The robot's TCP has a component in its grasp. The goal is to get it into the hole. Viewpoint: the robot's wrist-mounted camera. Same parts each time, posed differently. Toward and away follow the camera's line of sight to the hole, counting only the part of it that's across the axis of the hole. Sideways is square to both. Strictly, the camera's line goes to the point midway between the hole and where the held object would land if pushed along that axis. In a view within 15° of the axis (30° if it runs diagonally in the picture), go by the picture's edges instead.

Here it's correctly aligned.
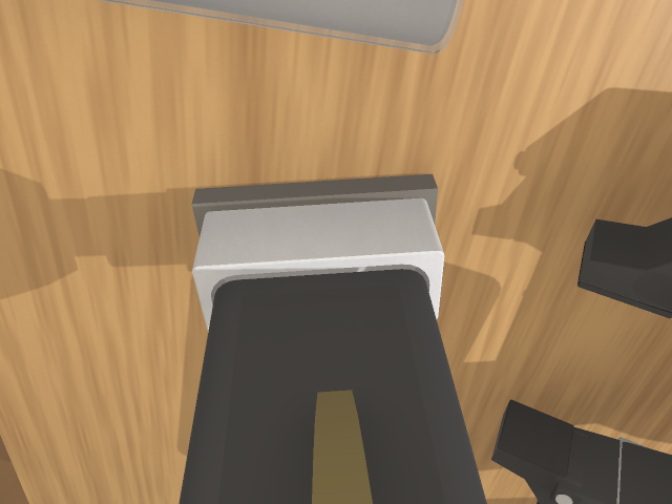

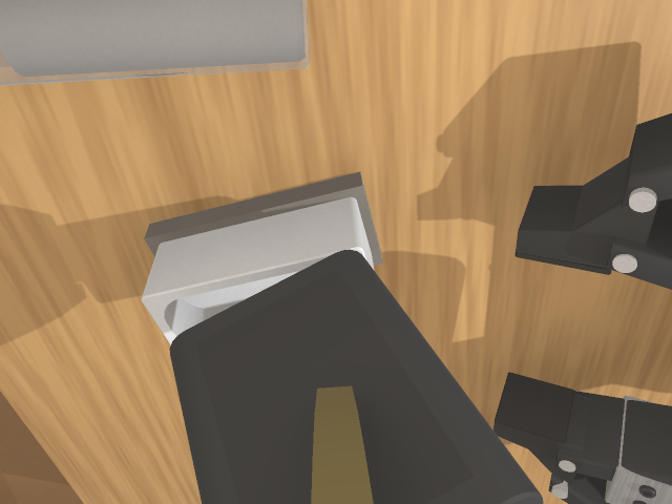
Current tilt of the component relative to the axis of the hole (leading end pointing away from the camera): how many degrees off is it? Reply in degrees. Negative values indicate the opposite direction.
5.1
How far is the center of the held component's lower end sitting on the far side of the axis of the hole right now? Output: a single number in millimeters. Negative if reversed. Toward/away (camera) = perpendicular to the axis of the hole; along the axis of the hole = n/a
-7
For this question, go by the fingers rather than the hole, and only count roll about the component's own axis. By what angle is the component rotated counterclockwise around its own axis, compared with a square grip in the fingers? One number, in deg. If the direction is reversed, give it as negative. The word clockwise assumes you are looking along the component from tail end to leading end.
14.9
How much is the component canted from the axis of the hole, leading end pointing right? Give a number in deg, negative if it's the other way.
-18.4

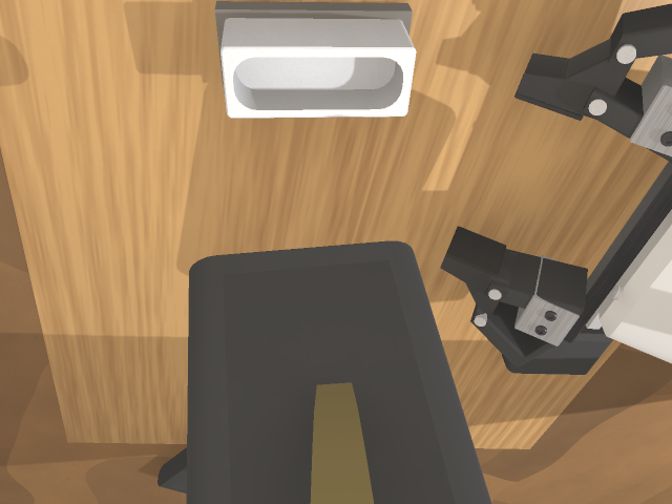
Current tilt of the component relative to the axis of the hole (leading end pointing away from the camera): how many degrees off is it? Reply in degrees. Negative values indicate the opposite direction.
-8.5
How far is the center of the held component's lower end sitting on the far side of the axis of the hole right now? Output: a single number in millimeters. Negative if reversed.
8
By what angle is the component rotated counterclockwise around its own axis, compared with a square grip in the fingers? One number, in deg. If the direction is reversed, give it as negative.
-3.5
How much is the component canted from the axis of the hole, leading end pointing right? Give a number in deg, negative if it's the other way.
-3.1

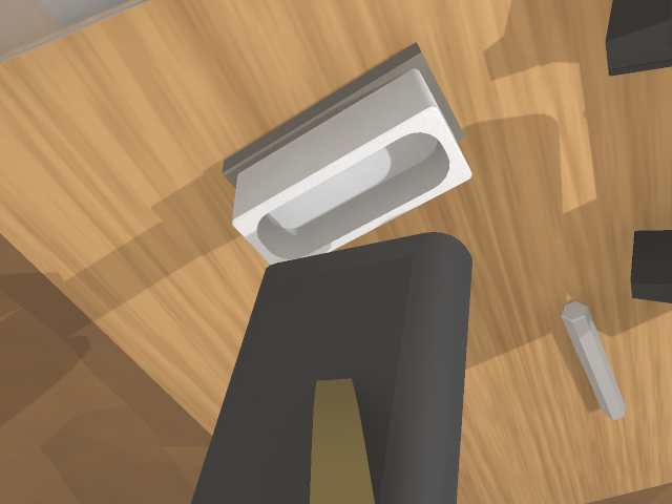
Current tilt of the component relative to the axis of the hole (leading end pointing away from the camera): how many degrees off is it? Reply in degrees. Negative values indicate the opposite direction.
-13.3
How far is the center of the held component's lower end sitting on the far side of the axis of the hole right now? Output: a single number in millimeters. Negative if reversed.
3
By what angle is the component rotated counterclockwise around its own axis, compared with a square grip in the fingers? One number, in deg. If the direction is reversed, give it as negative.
26.2
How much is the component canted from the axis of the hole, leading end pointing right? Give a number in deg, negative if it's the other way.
17.1

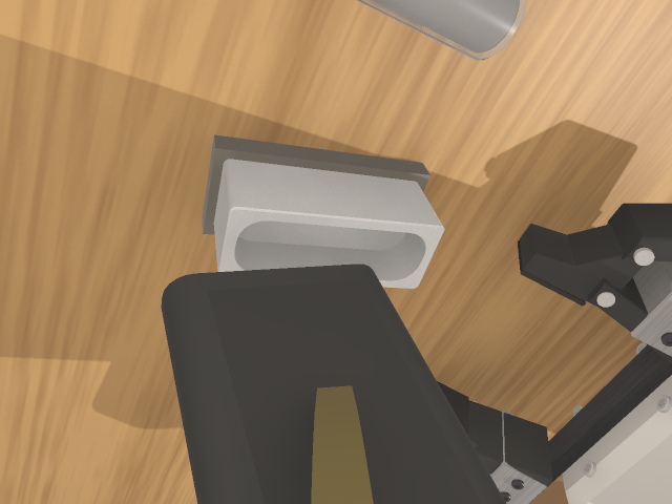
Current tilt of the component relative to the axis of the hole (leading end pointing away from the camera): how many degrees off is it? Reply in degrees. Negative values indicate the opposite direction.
-5.2
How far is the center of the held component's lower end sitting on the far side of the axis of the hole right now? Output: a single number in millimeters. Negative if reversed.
-7
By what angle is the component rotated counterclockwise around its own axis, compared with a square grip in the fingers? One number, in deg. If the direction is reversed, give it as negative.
-15.5
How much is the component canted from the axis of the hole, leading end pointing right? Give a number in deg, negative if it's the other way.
-7.2

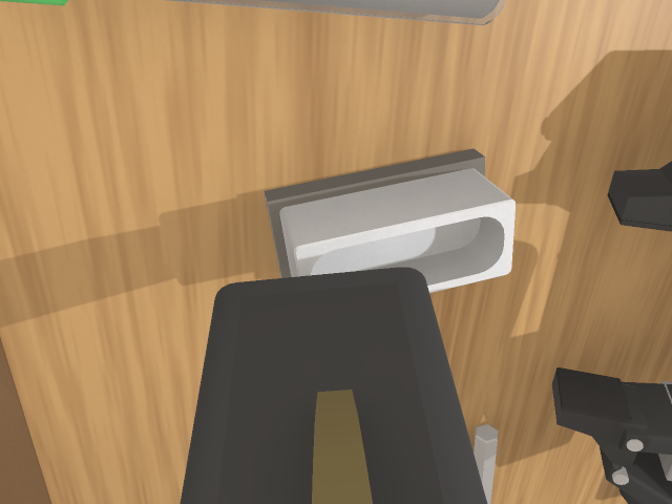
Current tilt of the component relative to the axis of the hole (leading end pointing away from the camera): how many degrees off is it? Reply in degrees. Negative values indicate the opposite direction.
-3.1
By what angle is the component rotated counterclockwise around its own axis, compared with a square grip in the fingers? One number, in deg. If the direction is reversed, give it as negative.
2.1
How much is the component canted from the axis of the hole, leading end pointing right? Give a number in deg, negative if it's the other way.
13.2

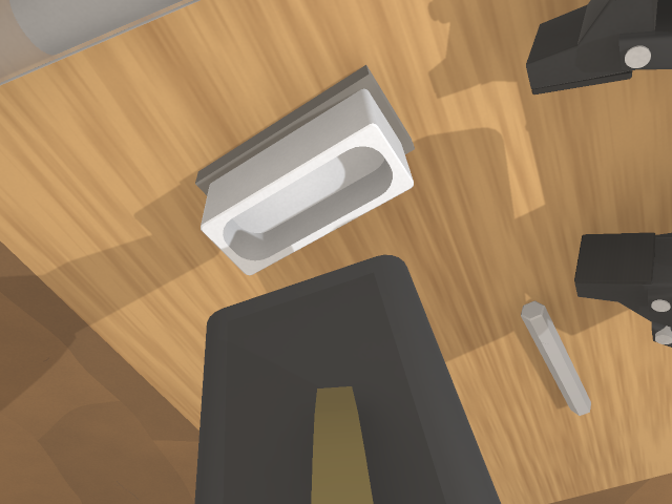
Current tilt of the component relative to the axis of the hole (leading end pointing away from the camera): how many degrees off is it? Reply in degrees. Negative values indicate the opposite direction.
2.5
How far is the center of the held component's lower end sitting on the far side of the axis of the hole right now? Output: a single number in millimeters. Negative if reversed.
6
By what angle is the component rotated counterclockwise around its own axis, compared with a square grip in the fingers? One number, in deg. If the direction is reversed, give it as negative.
15.1
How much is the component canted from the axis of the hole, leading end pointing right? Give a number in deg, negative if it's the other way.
-4.5

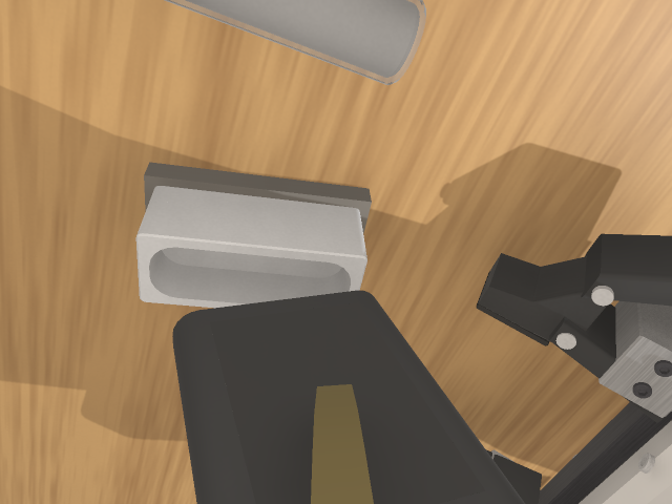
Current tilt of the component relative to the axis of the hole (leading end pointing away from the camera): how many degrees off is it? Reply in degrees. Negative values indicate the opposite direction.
10.5
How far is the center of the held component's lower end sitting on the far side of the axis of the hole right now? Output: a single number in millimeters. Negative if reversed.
0
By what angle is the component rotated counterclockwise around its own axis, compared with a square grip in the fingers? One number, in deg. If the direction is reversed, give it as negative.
-9.7
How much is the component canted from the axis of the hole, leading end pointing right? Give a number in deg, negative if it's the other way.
-15.0
